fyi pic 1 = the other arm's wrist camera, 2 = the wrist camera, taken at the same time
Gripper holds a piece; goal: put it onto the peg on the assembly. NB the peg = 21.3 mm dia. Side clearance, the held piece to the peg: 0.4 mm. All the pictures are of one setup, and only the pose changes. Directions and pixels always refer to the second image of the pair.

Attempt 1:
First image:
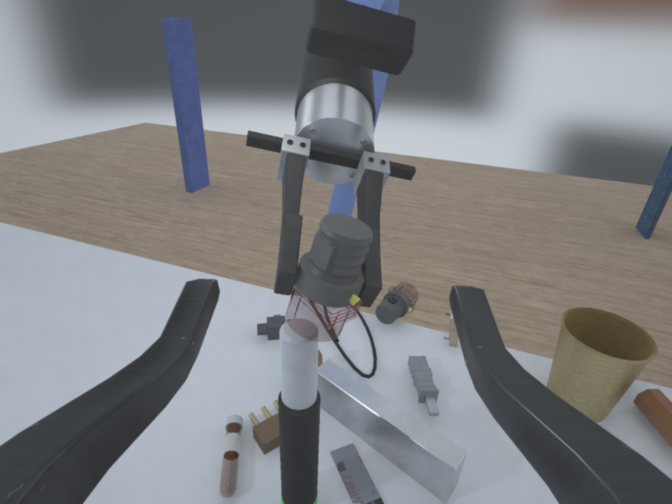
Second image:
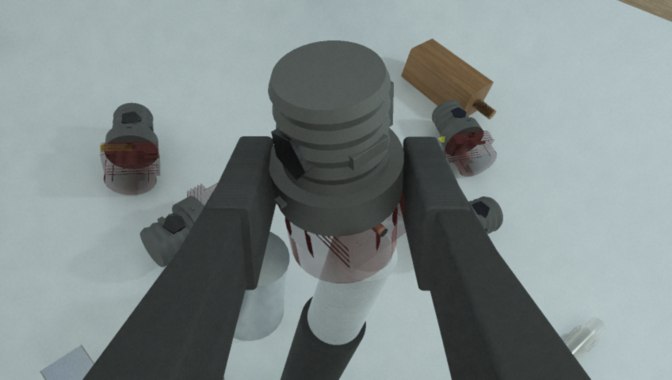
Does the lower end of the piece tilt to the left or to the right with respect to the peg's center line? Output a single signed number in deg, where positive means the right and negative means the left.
14.5
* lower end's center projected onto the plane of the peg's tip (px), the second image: (340, 245)
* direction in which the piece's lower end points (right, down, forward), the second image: [0.06, 0.66, 0.75]
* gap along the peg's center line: 4.4 mm

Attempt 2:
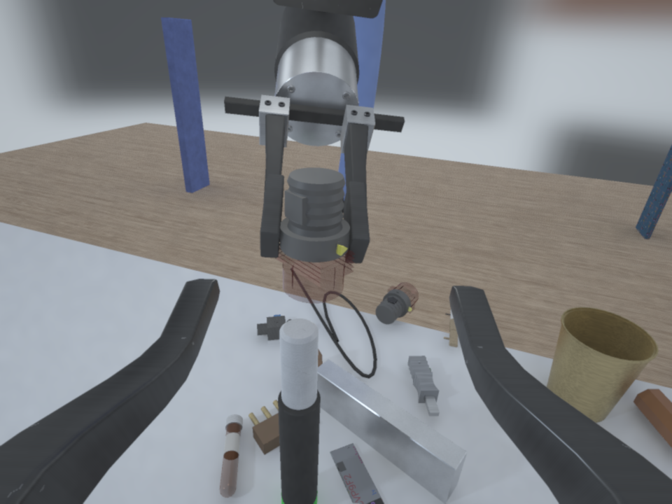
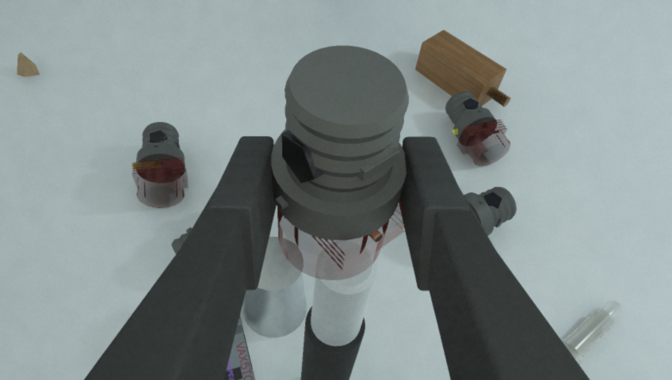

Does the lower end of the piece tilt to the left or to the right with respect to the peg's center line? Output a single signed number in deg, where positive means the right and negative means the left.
0.6

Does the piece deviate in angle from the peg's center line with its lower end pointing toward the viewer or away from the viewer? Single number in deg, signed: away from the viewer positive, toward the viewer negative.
0.1
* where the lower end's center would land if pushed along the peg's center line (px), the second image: (325, 272)
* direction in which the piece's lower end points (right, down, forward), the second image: [-0.07, 0.60, 0.80]
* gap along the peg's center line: 24.9 mm

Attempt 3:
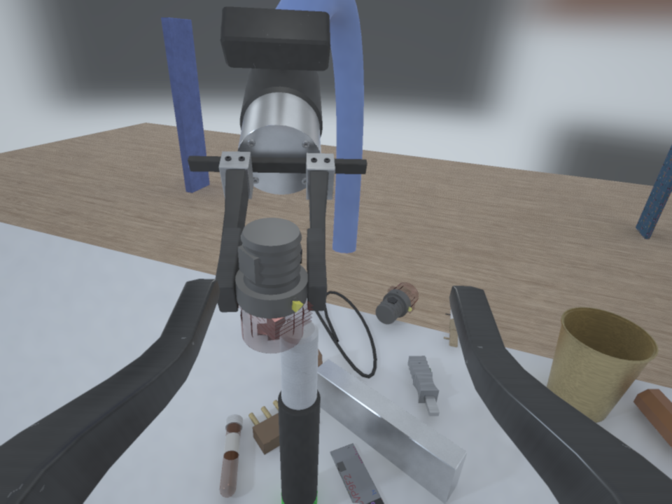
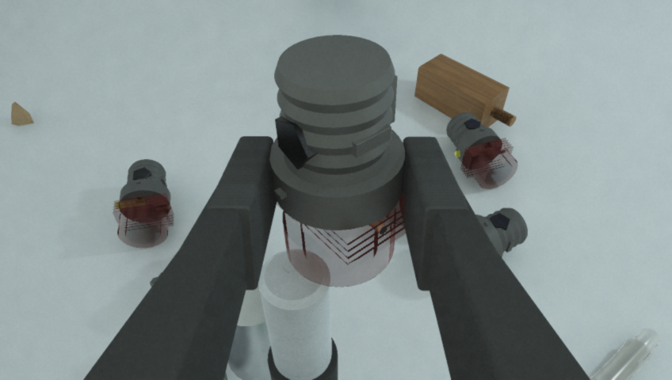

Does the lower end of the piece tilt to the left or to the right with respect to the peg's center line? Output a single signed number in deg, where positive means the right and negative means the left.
1.3

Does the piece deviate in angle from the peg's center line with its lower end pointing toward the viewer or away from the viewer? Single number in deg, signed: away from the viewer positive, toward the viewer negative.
-4.9
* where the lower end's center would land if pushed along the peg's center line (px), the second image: (340, 253)
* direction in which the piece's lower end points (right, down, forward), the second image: [0.03, 0.74, 0.67]
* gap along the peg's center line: 4.8 mm
